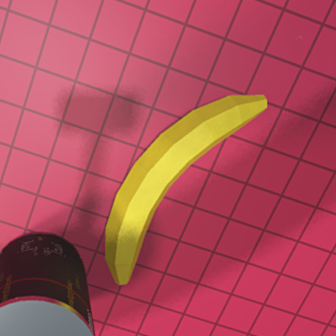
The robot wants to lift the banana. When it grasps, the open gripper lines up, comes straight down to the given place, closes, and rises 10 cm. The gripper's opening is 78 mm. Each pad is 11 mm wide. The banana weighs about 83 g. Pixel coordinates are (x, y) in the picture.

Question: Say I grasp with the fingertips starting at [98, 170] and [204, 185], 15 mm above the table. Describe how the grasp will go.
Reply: It slips out of the fingers as they lift.
